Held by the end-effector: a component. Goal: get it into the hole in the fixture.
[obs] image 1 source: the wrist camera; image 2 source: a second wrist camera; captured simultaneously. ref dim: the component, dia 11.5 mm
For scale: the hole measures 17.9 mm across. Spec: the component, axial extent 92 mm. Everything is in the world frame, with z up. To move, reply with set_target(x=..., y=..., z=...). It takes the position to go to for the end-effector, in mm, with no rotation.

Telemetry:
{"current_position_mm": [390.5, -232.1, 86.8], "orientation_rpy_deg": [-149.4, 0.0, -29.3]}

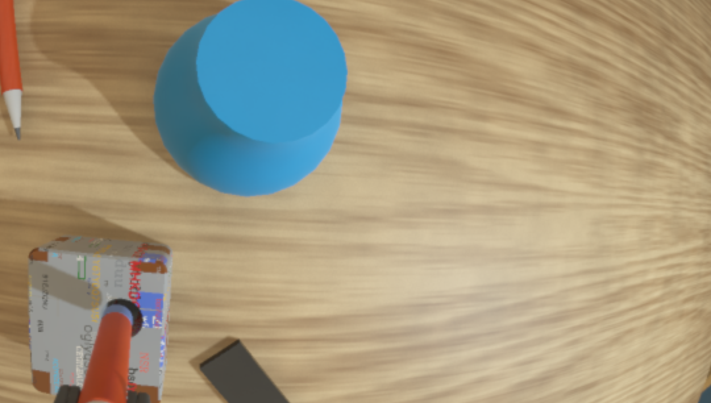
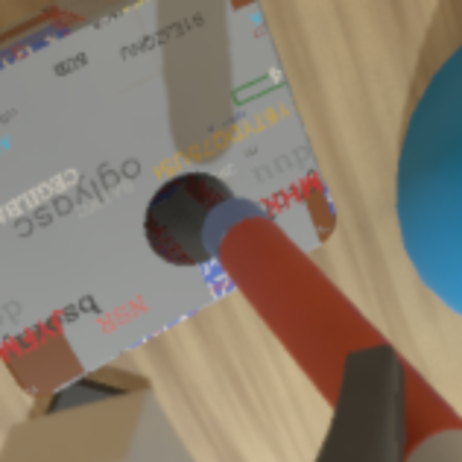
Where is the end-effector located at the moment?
[390.5, -232.1, 86.8]
